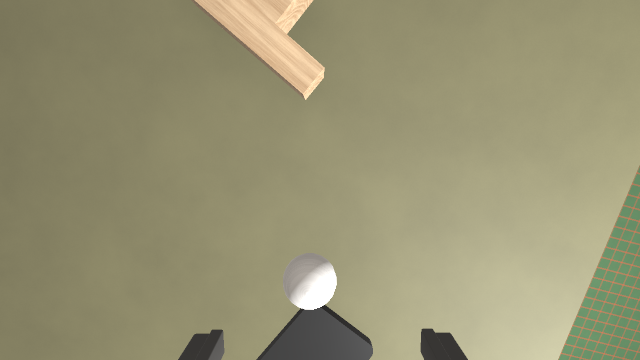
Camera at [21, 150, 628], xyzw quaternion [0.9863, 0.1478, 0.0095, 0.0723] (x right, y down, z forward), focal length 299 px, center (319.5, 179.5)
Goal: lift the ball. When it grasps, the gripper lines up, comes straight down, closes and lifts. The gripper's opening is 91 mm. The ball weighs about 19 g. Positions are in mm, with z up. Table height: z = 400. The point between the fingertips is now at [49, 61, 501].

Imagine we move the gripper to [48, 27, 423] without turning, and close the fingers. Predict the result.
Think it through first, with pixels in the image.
Open fingertips: [245, 309] and [368, 308]
Their height above the table: 23 mm
Way in: clear.
The fingers overlap it by 8 mm from their tips.
They meet a corner or a slope.
That's too steep for friction to hold.
Answer: It slips out as the fingers close.
